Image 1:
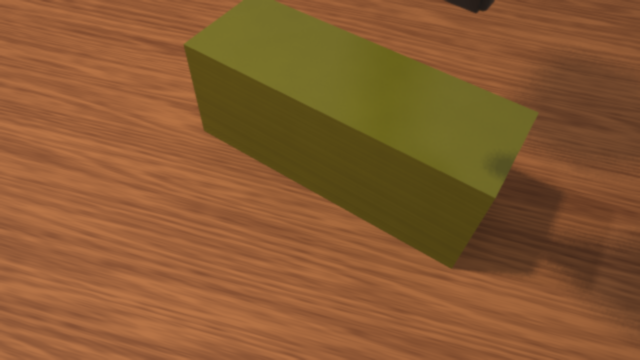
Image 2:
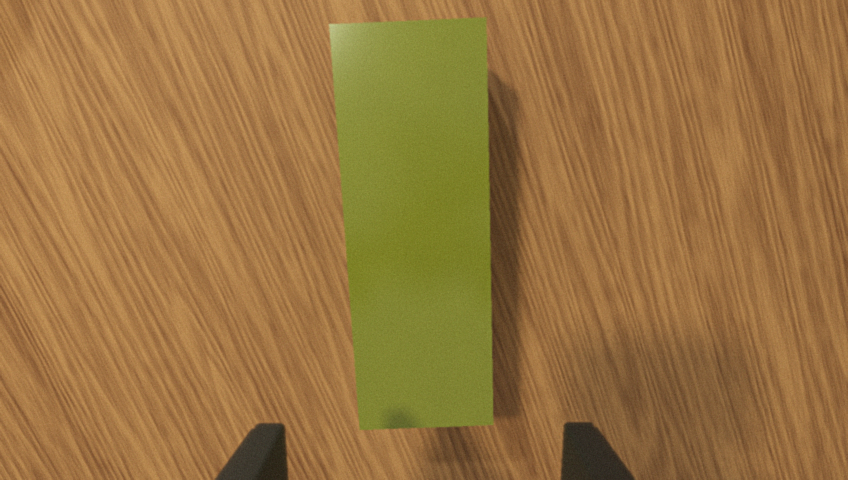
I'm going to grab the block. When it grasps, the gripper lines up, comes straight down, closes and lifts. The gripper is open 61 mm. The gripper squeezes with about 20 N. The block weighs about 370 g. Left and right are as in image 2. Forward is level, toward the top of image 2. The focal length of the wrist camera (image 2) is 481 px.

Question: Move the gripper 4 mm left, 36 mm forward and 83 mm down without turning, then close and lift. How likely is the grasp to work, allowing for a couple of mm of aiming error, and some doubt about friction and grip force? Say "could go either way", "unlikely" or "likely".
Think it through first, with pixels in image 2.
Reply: Open fingertips: (332, 240) and (493, 239)
Their height above the table: 43 mm
Way in: clear.
The fingers overlap it by 13 mm from their tips.
Width at the pads: 51 mm
Once gripped, the pads press on it head-on.
Weight: about 370 g
Center of mass: (418, 227), 3 mm horizontally from the middle of where it's gripped
The pads can hold that.
Answer: likely
